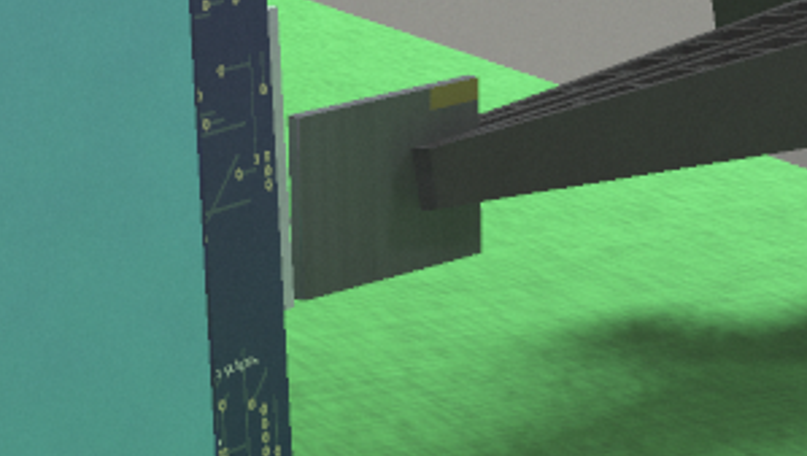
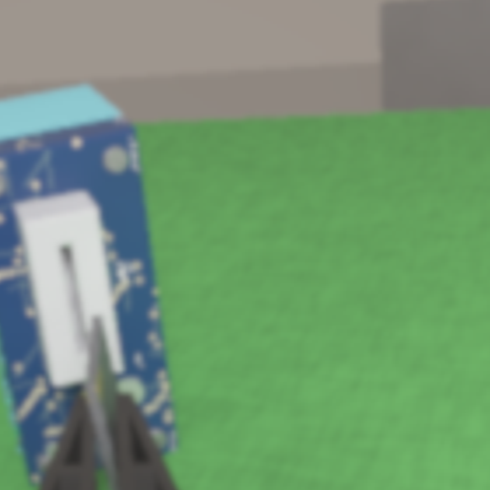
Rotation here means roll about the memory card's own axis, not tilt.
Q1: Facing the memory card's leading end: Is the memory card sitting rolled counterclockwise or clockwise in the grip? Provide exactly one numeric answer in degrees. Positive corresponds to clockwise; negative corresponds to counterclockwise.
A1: 11
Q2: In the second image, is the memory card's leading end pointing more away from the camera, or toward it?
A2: away
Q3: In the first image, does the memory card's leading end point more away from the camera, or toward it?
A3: toward
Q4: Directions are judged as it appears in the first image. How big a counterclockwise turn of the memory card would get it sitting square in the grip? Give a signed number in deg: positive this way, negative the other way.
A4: 11
